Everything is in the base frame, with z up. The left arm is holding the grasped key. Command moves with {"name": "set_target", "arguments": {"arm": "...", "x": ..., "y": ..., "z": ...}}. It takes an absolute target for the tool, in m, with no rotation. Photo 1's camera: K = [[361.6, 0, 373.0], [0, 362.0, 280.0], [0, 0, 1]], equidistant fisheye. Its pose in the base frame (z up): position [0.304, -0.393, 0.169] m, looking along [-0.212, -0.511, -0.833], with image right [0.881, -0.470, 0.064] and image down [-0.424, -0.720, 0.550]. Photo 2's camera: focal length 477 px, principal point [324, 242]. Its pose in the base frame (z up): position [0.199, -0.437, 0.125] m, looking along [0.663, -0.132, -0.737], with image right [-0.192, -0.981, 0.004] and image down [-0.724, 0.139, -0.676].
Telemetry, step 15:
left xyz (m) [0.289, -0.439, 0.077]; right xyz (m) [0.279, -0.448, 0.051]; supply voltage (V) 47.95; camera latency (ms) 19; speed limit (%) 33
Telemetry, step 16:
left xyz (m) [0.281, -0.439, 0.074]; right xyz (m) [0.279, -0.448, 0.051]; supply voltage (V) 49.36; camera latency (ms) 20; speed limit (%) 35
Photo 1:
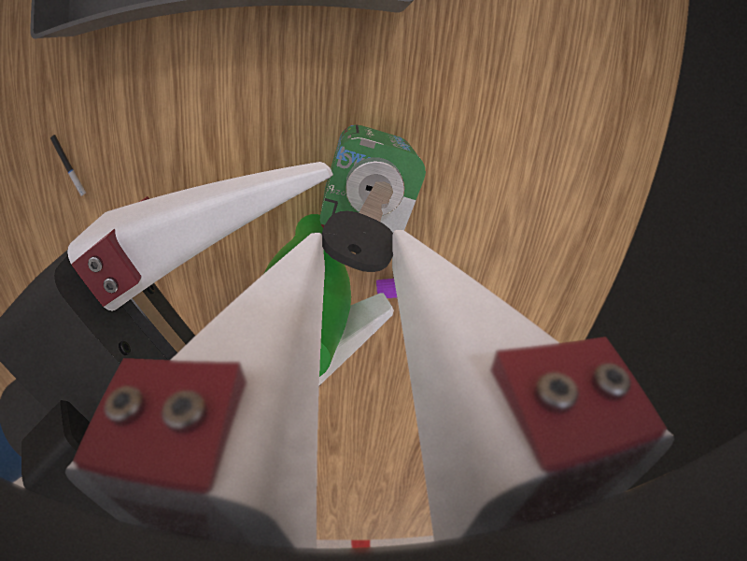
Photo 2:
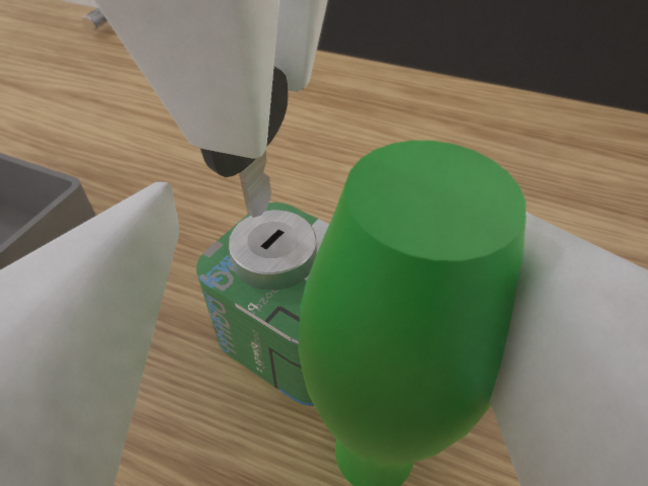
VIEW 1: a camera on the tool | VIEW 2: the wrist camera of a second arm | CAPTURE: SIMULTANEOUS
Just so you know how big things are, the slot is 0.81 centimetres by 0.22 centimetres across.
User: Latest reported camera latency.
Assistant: 20 ms
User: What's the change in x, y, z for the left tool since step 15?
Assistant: [-0.008, 0.000, -0.003]
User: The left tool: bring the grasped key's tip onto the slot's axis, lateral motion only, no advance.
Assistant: {"name": "set_target", "arguments": {"arm": "left", "x": 0.276, "y": -0.441, "z": 0.074}}
